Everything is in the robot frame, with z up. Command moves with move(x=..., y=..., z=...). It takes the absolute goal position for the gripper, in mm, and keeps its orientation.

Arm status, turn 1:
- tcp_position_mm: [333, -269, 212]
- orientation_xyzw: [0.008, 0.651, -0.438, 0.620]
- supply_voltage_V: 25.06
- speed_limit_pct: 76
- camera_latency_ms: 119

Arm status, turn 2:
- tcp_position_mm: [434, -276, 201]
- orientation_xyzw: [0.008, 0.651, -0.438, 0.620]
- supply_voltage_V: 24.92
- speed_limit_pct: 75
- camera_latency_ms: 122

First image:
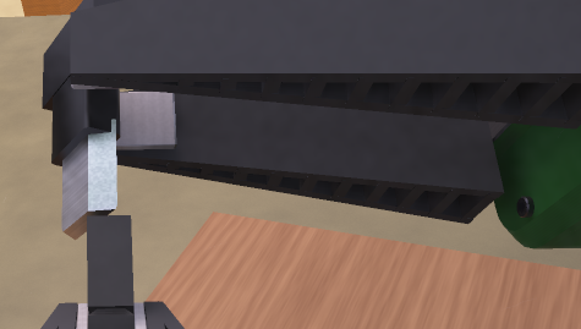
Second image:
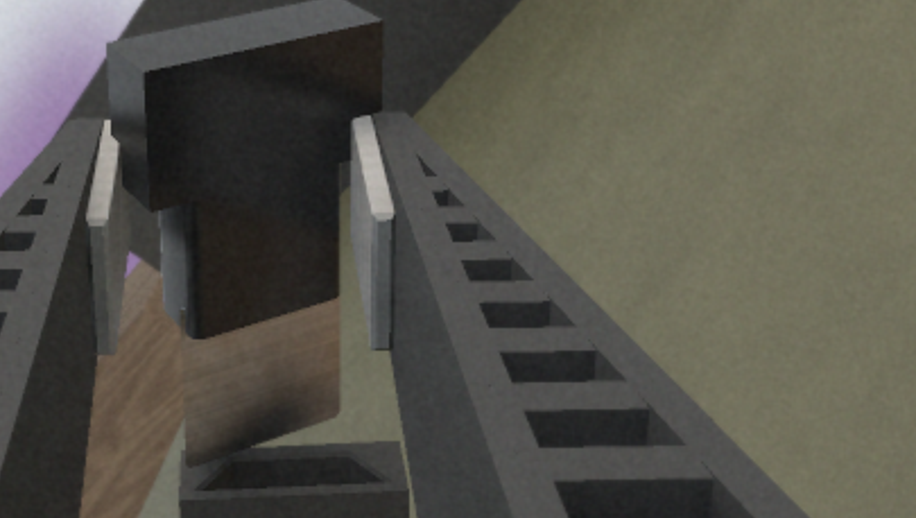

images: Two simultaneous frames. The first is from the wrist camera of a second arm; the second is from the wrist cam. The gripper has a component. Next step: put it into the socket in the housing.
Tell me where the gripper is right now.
[434, -276, 201]
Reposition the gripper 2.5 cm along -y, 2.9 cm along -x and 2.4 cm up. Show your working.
Now at [434, -276, 201]
Move by [-29, -25, 24]
x: 434 - 29 = 405
y: -276 - 25 = -301
z: 201 + 24 = 225
=> move(x=405, y=-301, z=225)
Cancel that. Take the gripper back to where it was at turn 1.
move(x=333, y=-269, z=212)
